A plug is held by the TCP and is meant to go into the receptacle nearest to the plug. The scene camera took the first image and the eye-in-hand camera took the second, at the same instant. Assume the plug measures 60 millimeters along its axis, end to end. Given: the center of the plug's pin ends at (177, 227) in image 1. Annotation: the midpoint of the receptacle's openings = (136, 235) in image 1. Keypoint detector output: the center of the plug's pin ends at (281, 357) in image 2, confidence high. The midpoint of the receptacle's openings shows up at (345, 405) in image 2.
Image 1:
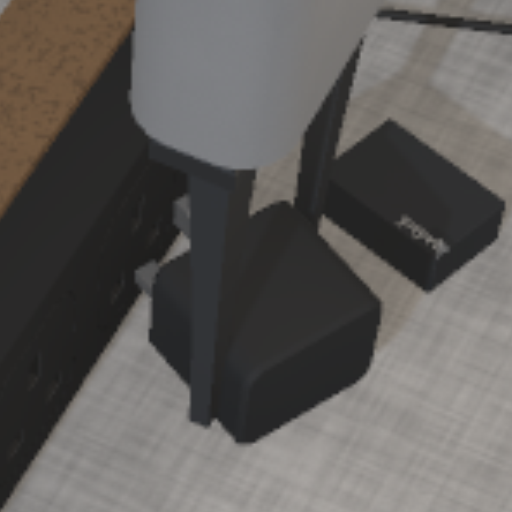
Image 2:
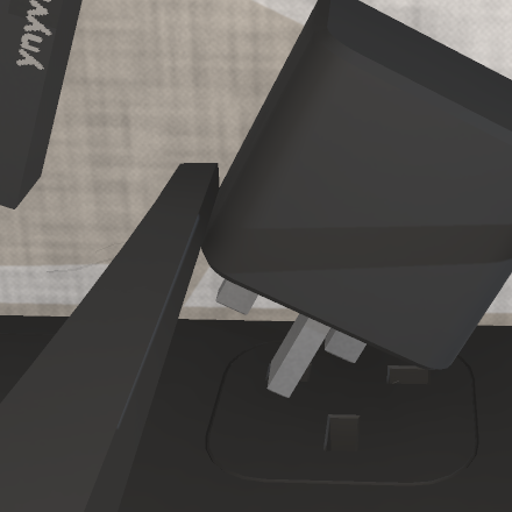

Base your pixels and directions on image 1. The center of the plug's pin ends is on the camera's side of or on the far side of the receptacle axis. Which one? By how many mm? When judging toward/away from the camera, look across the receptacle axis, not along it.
10.7 mm to the far side
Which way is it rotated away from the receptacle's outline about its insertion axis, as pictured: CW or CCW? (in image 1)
CCW
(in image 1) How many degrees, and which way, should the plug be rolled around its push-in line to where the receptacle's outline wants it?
2.3° clockwise.
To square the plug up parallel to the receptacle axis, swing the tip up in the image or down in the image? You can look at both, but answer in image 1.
down
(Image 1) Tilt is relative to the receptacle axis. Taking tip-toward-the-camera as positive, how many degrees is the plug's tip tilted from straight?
-17.7 degrees
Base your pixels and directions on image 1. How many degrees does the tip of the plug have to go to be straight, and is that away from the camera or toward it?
17.7°, toward the camera
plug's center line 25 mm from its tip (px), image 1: (232, 288)
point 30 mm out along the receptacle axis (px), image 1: (238, 275)
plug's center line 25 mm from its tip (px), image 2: (347, 245)
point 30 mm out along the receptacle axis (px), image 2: (342, 254)
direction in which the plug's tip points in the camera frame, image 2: [-0.47, 0.81, 0.34]
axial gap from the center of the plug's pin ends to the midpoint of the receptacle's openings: 6.9 mm
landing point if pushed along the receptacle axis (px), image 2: (283, 389)
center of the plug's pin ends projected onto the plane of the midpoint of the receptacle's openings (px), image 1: (155, 218)
